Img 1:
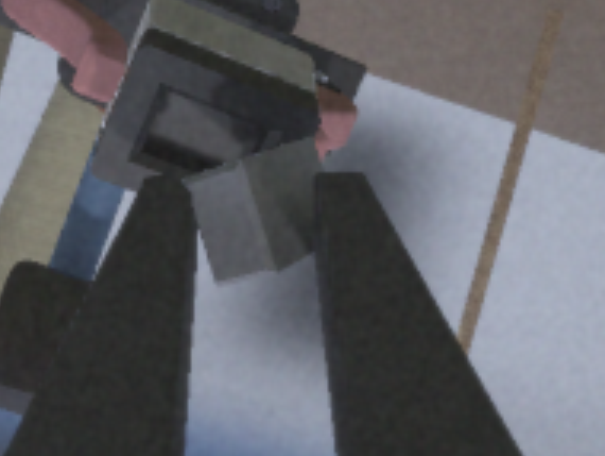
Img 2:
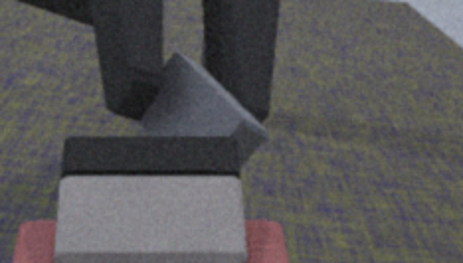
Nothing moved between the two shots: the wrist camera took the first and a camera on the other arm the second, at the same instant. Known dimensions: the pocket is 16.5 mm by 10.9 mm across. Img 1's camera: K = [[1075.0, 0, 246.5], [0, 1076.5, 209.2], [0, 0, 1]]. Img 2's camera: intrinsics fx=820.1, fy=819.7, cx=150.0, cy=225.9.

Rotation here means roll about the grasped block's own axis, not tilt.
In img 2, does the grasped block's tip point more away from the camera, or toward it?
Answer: Toward
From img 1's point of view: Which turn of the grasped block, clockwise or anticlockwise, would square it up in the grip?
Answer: Clockwise
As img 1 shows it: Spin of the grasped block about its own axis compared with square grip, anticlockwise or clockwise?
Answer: Anticlockwise
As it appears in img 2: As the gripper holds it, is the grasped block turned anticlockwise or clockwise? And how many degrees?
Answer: Clockwise, 18°
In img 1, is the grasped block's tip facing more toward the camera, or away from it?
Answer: Away
